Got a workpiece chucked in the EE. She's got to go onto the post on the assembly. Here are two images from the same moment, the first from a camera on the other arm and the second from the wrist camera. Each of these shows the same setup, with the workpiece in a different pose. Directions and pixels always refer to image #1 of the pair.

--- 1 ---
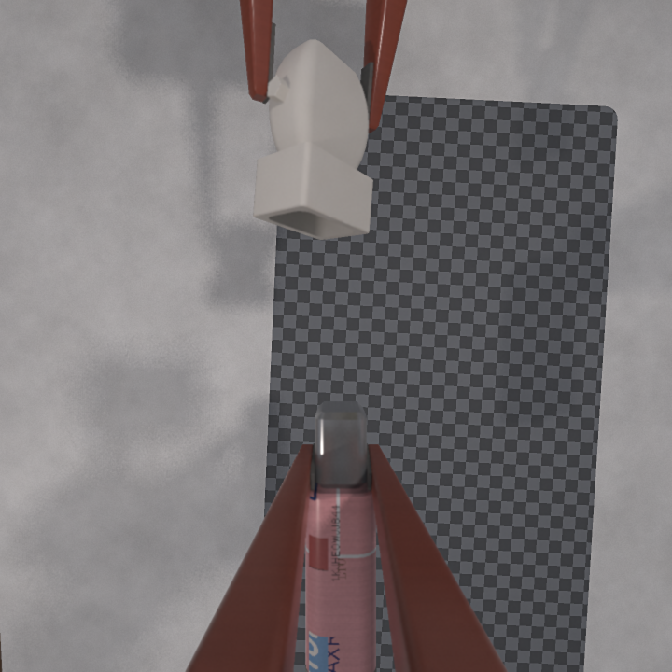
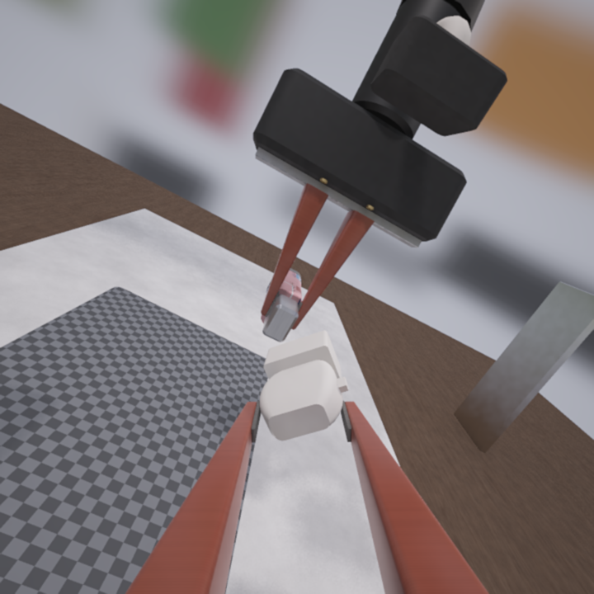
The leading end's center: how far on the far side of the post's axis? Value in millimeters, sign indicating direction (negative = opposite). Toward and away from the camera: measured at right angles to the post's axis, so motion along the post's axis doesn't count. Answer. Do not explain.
-13.5

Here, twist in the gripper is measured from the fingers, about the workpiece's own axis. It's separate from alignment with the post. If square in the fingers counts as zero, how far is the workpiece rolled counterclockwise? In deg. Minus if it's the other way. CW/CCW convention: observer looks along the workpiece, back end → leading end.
21

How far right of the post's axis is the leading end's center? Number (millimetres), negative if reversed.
-8.7
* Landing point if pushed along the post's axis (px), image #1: [313, 414]
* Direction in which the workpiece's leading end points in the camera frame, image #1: [-0.08, 1.00, 0.00]

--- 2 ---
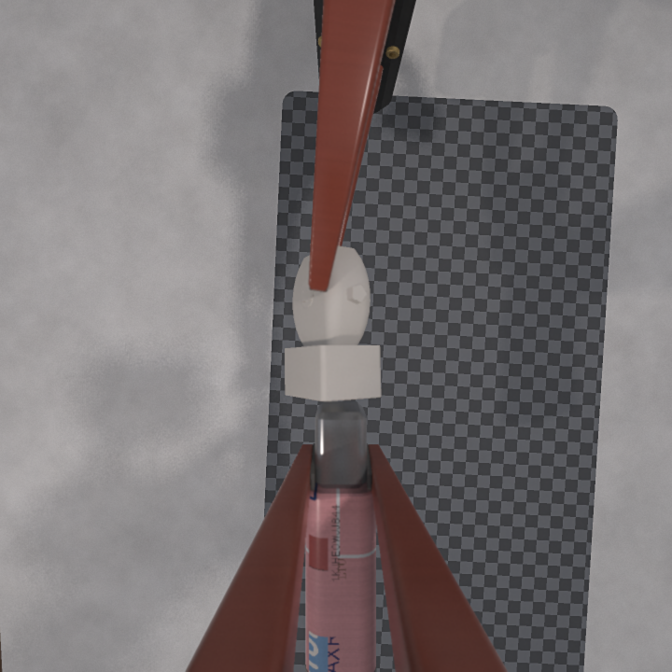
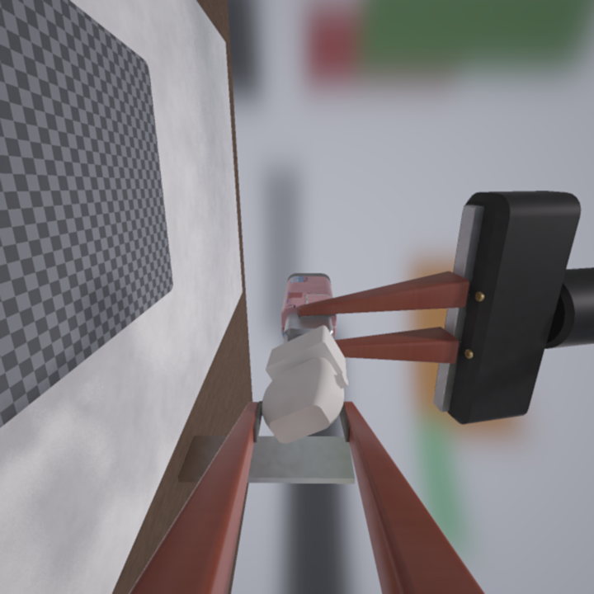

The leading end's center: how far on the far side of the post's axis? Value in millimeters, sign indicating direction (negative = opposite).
0.2

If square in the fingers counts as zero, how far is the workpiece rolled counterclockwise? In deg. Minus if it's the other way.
30

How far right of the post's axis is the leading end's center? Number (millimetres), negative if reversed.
-3.4
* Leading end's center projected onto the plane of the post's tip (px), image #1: [330, 406]
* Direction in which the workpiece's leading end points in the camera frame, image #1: [0.02, 1.00, -0.06]

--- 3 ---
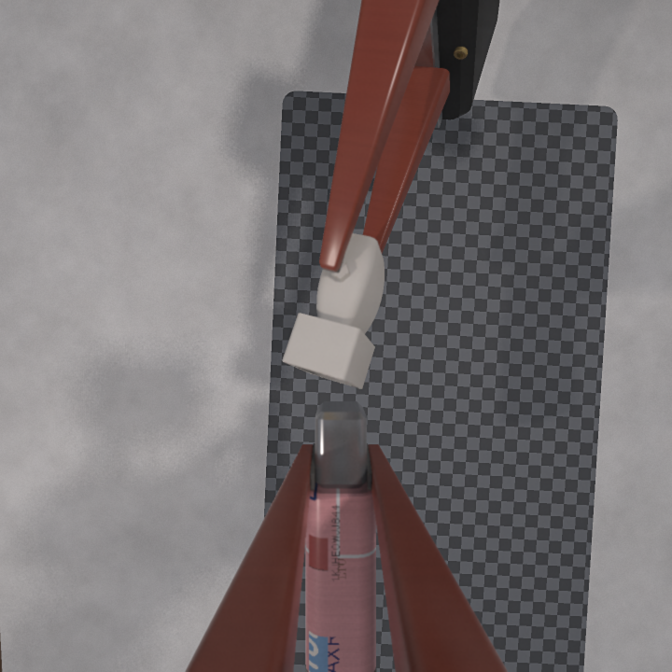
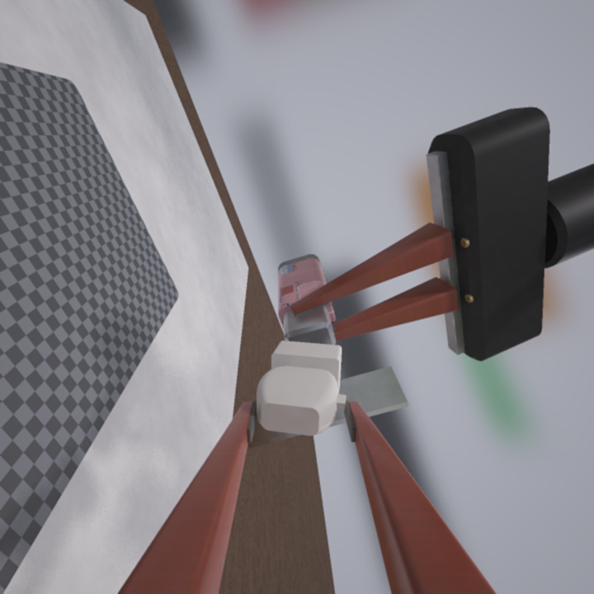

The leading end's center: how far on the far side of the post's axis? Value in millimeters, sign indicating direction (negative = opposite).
2.7

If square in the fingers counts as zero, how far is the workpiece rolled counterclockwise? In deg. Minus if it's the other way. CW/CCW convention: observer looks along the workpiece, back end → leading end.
-1

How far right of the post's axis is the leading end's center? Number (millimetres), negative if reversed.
-5.4
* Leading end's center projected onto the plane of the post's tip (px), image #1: [324, 404]
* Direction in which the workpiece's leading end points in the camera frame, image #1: [-0.30, 0.94, -0.14]
